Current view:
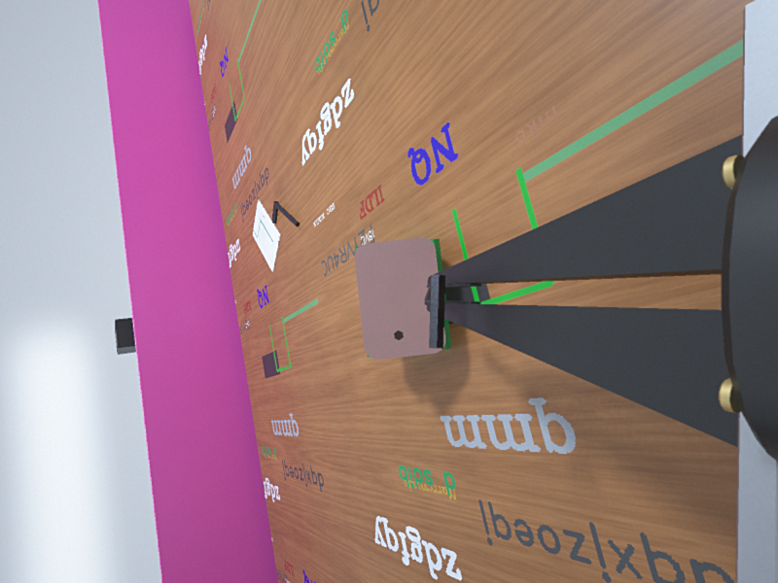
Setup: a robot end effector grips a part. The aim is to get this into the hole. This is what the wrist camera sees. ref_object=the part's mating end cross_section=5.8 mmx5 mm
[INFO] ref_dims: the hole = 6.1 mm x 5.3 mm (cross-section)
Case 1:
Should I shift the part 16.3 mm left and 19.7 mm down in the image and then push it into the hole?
Not yet. Swing the part's back end 6° down in the image, pivoting on its tip. Turn it 9° counterclockwise, as seen from its back end. Then make that move, and guide it straight in.
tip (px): (429, 301)
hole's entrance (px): (398, 335)
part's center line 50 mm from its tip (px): (435, 289)
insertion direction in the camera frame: [0.04, 0.02, 1.00]
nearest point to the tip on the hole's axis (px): (397, 339)
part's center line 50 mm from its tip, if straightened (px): (436, 302)
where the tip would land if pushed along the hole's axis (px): (426, 301)
